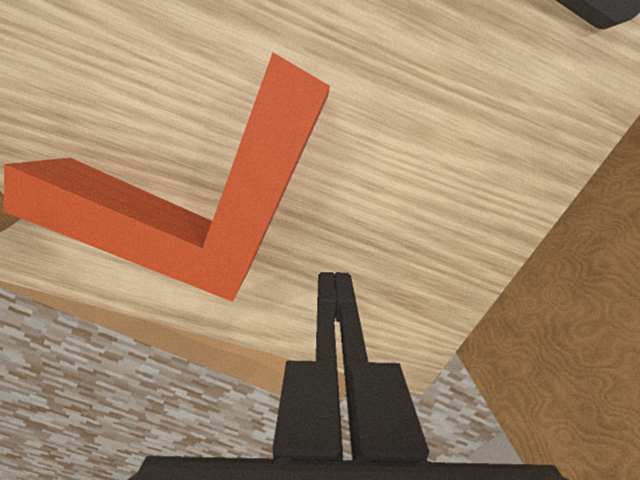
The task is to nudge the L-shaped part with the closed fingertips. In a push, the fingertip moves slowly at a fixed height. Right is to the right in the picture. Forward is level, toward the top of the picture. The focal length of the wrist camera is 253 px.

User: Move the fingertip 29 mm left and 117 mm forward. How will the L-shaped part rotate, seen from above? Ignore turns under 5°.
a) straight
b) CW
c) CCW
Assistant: c
